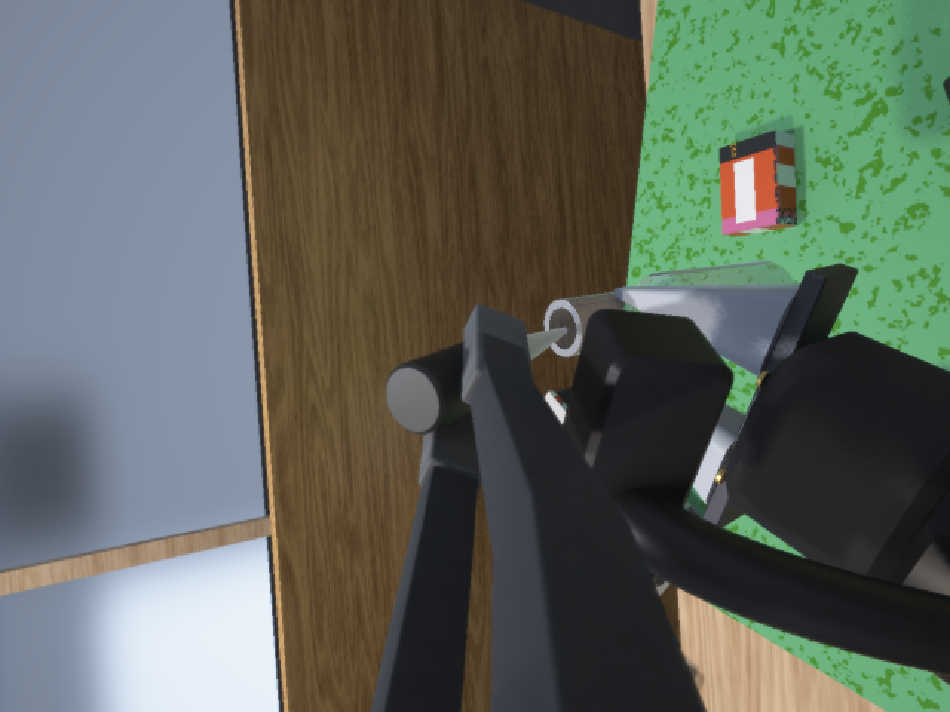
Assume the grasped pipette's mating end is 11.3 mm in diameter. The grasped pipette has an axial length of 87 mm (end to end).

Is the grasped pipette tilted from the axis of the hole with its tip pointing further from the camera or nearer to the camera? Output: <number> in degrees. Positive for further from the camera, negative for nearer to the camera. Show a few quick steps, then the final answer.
If it were straight, the grasped pipette would be seen about 51° from end-on
It's seen about 27° from end-on
Its tail end leans 51 - 27 = 24° nearer to the camera, so its tip points further from the camera
Final answer: 24
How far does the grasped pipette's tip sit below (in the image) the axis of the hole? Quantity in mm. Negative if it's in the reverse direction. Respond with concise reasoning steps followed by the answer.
Tip at [564, 330], hole at [562, 328]
Gap along the axis ≈ 1.9 mm
Pushed straight in, it lands at [568, 329]
Its miss has a component of 2.5 px toward the bottom of the picture
Scale that way ≈ 2.8 px/mm
Offset = 2.5 / 2.8 = 0.9 mm
Final answer: 0.9
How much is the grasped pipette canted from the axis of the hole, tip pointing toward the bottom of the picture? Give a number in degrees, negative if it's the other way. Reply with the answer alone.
-7
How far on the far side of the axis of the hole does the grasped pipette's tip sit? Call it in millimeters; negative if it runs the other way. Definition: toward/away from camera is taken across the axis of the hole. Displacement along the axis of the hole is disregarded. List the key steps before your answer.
Tip at [564, 330], hole at [562, 328]
Gap along the axis ≈ 1.9 mm
Pushed straight in, it lands at [568, 329]
Its miss has a component of 6.0 px nearer to the camera
Scale that way ≈ 1.79 px/mm
Offset = 6.0 / 1.79 = 3.4 mm
Final answer: -3.4
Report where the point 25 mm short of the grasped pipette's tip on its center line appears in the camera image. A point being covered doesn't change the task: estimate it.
[532, 345]
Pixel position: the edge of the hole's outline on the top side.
[558, 307]
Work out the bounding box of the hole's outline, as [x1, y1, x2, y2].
[549, 307, 576, 349]
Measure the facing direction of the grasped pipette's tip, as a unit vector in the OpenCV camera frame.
[0.53, -0.22, 0.82]
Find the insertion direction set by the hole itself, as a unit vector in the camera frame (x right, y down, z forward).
[0.85, -0.15, 0.51]
